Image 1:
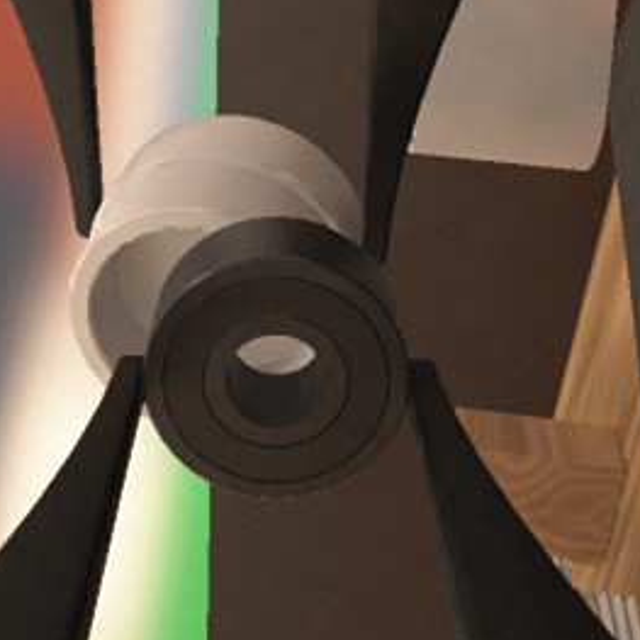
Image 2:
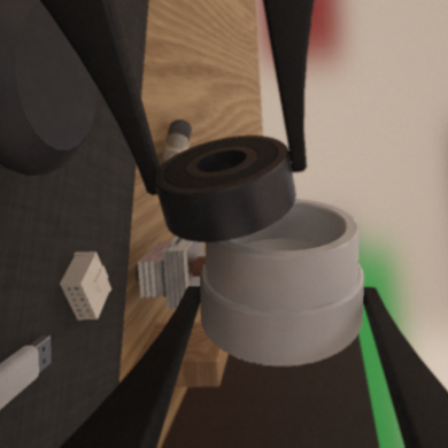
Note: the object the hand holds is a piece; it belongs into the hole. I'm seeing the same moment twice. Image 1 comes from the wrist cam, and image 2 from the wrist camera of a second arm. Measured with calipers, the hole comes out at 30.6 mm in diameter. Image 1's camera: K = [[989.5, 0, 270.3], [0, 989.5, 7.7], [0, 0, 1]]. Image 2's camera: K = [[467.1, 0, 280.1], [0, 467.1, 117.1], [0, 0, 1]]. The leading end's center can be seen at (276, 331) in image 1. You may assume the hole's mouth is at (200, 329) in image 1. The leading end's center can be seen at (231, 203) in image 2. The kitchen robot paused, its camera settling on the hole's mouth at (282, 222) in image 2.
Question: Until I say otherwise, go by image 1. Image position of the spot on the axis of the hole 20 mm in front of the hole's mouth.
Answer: (157, 442)
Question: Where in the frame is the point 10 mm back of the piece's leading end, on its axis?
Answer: (275, 377)
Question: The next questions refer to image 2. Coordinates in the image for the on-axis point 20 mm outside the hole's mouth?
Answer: (282, 142)
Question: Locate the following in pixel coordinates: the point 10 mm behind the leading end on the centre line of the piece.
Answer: (222, 164)
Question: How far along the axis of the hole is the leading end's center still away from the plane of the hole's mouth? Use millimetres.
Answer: 7.1 mm
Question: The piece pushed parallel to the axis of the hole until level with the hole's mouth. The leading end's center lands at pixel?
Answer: (231, 233)
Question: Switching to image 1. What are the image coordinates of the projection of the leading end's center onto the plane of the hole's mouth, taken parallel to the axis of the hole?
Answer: (286, 296)
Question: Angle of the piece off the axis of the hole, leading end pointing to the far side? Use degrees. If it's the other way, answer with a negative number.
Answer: 12
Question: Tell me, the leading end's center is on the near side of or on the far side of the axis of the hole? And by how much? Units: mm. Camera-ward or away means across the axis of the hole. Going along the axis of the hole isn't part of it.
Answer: Near side, 9.7 mm
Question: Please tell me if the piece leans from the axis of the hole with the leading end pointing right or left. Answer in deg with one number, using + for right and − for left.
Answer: -7
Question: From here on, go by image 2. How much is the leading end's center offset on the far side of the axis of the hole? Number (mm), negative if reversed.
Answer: -6.1
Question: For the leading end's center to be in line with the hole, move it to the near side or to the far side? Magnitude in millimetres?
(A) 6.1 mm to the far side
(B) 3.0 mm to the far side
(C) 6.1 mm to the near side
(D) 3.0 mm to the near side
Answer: A
